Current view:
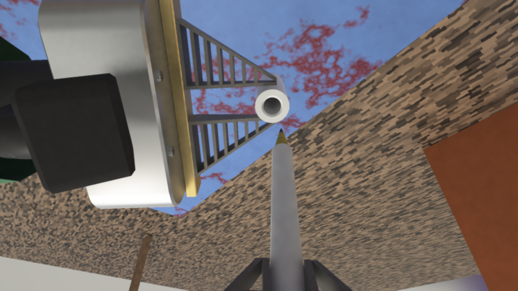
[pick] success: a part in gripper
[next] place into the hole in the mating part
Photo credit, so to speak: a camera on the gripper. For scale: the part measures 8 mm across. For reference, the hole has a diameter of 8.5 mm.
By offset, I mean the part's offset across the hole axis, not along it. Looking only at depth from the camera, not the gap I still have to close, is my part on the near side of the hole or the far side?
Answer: It's on the far side.

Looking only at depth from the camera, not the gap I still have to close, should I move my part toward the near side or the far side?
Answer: Toward the near side.

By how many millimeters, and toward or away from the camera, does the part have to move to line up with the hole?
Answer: 8.5 mm toward the camera.

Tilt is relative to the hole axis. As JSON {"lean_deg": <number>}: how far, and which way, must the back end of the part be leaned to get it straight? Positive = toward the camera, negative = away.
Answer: {"lean_deg": 9}

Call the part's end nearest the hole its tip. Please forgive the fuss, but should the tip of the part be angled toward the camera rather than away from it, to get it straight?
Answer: No

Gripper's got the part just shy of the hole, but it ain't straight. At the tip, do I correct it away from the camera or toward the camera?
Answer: Away

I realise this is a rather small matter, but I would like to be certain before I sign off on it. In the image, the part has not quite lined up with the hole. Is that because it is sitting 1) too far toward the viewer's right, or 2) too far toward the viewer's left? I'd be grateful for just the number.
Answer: 1

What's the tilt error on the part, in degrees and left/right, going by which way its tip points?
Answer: 3° right

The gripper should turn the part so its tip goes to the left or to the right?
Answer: So the tip goes to the left.
